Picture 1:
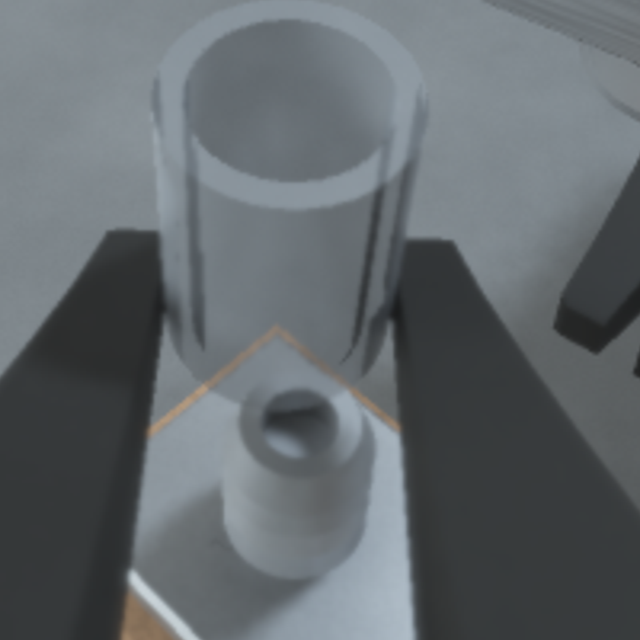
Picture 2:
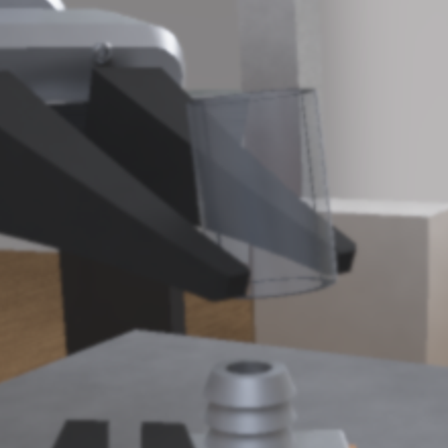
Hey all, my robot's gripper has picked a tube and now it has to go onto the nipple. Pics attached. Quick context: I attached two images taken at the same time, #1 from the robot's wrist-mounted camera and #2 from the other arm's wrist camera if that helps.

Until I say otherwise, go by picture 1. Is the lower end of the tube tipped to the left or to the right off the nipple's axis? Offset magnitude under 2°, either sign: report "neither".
neither

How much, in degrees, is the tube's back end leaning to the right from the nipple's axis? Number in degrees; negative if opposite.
+1

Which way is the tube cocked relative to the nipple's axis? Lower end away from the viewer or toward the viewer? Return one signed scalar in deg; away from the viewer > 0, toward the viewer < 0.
+5

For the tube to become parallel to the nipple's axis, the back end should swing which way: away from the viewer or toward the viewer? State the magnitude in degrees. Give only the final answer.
5° away

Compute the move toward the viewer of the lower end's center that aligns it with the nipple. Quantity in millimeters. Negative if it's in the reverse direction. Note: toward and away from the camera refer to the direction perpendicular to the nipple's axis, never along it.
+3.6

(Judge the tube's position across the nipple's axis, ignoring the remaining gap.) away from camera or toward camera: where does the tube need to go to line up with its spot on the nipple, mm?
toward camera, 3.6 mm
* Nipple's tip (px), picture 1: (300, 422)
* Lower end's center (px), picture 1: (277, 310)
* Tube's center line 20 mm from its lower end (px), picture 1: (285, 189)
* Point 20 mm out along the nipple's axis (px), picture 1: (306, 306)
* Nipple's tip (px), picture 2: (248, 367)
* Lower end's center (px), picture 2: (273, 287)
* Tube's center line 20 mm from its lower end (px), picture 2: (260, 169)
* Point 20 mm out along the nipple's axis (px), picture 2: (245, 254)
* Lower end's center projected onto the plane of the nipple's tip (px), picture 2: (274, 368)
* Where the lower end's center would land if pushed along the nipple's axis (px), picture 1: (275, 391)
